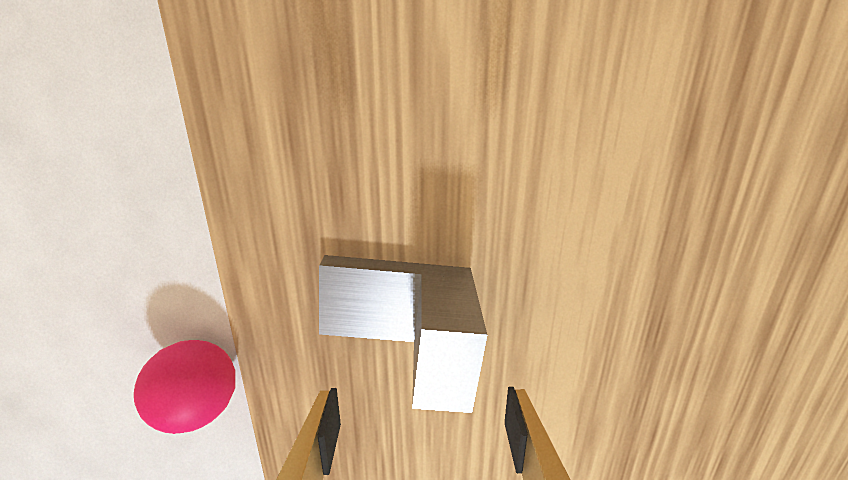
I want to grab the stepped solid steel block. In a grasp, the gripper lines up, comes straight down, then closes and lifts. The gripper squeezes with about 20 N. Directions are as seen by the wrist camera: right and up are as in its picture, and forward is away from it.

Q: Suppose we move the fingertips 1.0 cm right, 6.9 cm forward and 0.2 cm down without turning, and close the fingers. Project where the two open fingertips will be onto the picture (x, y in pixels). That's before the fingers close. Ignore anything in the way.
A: (390, 350) and (496, 349)

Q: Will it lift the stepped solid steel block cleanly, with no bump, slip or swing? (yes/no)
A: yes

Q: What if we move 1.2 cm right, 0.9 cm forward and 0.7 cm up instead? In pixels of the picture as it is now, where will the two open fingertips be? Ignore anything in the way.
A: (380, 374) and (535, 373)

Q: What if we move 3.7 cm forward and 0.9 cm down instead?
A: (358, 389) and (486, 389)

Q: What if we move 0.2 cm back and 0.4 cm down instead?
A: (337, 421) and (507, 419)
